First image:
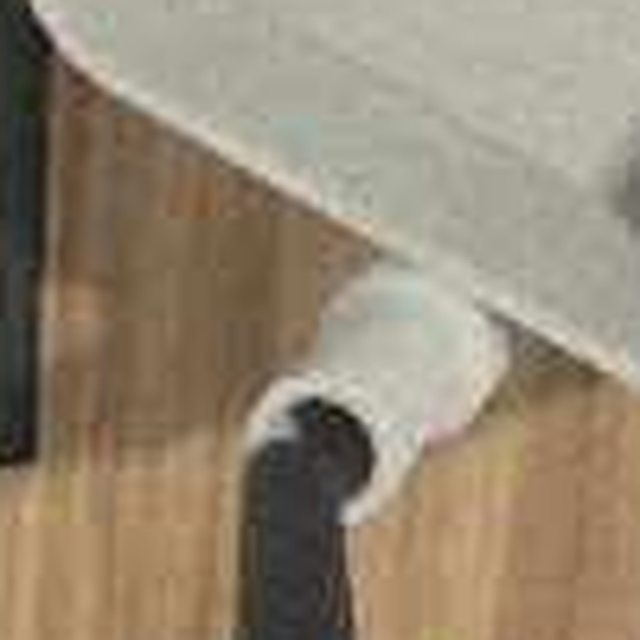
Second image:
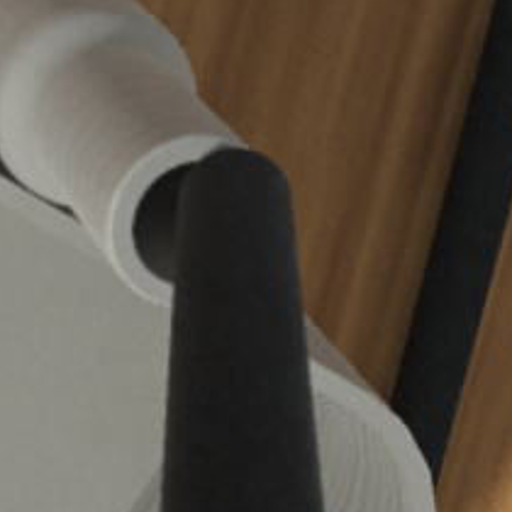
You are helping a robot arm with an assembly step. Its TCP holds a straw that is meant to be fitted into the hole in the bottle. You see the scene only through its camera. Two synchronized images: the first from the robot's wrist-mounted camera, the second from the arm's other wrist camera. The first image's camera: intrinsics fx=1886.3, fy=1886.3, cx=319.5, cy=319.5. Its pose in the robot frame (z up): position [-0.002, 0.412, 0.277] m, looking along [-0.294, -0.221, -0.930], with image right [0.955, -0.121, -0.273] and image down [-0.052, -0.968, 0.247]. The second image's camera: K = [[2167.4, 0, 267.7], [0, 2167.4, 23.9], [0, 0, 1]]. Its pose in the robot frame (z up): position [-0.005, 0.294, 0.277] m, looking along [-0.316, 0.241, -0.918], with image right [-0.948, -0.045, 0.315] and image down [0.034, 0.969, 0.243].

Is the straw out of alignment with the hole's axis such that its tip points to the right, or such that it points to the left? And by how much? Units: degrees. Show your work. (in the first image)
Tip at x=290, y=485
30 mm back along its center line: x=293, y=597
If it were straight, that would be at x=189, y=600
The difference has a component of 99.4 px to the right
At about 11.29 px/mm, that's 99.4 / 11.29 = 8.8 mm
Its rear end leans asin(8.8 / 30) = 17° that way, so its tip points to the left
So: 17° left
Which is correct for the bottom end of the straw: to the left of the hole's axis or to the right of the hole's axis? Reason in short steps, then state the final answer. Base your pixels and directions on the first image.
Tip at x=290, y=485, hole at x=319, y=453
Gap along the axis ≈ 2.0 mm
Pushed straight in, it lands at x=296, y=478
Its miss has a component of 23.3 px to the left
Scale that way ≈ 9.59 px/mm
Offset = 23.3 / 9.59 = 2.4 mm
So: left
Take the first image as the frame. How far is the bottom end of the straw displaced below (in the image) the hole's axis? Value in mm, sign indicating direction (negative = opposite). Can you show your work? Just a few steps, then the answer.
Tip at x=290, y=485, hole at x=319, y=453
Gap along the axis ≈ 2.0 mm
Pushed straight in, it lands at x=296, y=478
Its miss has a component of 27.1 px toward the bottom of the picture
Scale that way ≈ 9.41 px/mm
Offset = 27.1 / 9.41 = 2.9 mm
So: +2.9
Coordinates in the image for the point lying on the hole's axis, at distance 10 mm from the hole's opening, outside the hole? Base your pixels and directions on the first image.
x=290, y=486
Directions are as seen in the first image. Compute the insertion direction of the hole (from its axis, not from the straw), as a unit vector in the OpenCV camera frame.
[0.27, -0.25, 0.93]
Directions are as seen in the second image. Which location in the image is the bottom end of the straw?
x=235, y=201
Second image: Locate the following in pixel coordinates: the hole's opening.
x=196, y=224
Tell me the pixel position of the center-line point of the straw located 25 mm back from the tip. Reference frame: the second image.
x=237, y=304
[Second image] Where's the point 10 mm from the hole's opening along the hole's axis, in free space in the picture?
x=230, y=263
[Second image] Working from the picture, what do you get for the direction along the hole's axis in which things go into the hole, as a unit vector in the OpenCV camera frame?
[-0.31, -0.24, 0.92]
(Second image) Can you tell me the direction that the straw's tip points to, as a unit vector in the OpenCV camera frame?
[-0.02, -0.23, 0.97]
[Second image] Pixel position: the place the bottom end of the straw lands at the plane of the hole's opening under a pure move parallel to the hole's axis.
x=228, y=194
